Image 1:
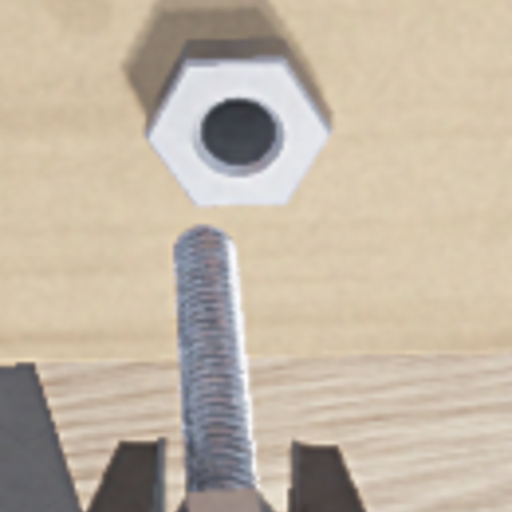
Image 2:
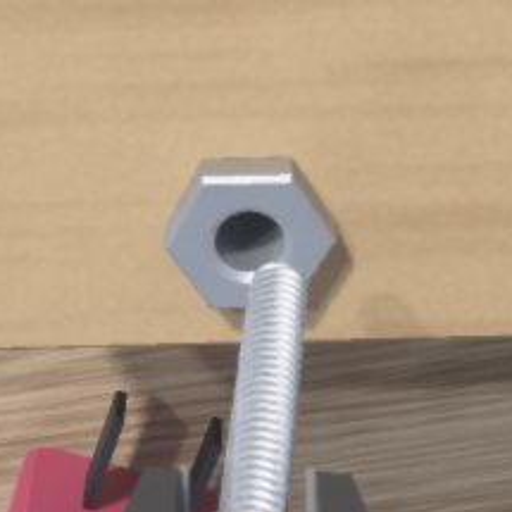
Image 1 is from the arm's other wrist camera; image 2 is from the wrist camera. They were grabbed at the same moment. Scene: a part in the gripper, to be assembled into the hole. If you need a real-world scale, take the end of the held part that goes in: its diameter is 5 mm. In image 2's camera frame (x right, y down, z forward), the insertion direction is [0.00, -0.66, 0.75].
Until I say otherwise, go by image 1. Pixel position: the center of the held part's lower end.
x=203, y=249

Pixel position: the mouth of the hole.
x=238, y=136

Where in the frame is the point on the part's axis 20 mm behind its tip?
x=215, y=401

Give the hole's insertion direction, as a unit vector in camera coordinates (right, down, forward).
[0.00, -0.66, 0.75]

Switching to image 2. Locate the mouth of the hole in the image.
x=249, y=246

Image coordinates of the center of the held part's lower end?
x=278, y=286

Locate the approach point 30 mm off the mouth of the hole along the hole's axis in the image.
x=245, y=451

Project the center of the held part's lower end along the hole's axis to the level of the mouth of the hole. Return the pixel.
x=278, y=213

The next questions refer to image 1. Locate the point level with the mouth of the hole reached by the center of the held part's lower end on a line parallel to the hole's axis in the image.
x=207, y=172

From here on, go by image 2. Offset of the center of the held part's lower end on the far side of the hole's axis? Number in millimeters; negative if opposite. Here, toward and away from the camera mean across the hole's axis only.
-3.4

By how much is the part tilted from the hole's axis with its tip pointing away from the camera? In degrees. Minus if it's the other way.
0

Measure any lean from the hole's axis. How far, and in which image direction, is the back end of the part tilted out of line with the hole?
4° to the left

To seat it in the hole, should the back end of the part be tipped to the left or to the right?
right

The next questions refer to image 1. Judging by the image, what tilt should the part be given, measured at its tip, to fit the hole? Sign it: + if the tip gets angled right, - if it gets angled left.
4°
